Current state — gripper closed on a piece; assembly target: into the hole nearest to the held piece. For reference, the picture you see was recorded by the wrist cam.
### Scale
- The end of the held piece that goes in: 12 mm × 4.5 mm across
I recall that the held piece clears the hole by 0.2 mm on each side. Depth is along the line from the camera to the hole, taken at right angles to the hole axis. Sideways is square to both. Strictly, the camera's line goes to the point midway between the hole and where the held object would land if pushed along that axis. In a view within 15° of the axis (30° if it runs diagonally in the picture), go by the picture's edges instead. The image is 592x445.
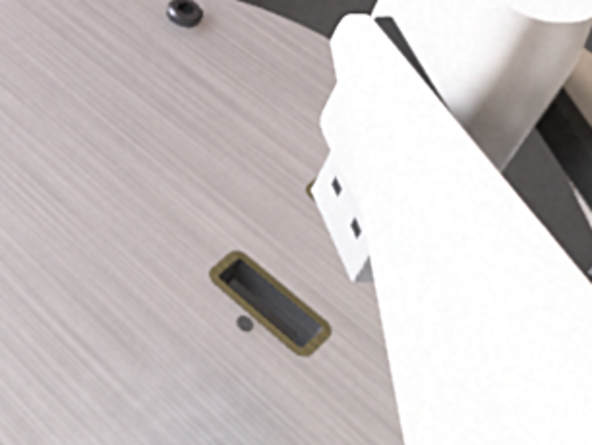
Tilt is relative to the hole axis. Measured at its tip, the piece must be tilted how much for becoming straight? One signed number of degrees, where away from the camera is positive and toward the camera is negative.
-2°
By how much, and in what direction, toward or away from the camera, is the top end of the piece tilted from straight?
2° toward the camera
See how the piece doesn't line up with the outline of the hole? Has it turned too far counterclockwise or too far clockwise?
clockwise
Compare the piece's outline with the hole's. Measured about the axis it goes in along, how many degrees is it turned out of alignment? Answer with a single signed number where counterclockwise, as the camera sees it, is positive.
-36 degrees
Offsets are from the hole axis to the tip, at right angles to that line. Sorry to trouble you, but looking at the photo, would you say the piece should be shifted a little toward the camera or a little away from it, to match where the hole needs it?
away
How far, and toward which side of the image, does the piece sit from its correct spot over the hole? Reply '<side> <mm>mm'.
right 3.7mm
